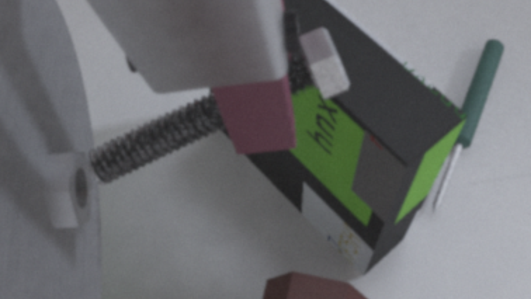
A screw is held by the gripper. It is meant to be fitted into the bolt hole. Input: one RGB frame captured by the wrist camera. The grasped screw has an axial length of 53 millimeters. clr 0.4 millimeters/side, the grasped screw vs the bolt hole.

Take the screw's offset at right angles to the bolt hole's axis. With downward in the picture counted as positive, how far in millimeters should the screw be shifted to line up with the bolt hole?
+3.7 mm
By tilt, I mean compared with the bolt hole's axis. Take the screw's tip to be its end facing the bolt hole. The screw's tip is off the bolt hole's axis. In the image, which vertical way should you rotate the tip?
Up
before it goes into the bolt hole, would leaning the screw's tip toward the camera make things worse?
no
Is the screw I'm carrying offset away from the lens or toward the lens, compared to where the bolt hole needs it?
It's offset toward the lens.
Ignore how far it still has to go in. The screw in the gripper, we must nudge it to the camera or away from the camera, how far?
Away from the camera, 2.5 mm.
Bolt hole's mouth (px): [81, 187]
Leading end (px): [96, 168]
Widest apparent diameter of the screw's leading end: 38 px
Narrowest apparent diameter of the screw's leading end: 15 px
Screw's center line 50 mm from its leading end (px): [323, 64]
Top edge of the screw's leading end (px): [89, 151]
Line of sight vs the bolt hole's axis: 72°
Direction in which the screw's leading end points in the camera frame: [-0.92, 0.38, 0.02]
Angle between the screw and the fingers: 79°
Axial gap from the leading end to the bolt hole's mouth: 4.3 mm
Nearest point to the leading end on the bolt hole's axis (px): [100, 186]
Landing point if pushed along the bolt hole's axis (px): [76, 170]
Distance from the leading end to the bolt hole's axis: 4.5 mm
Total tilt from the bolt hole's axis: 22°
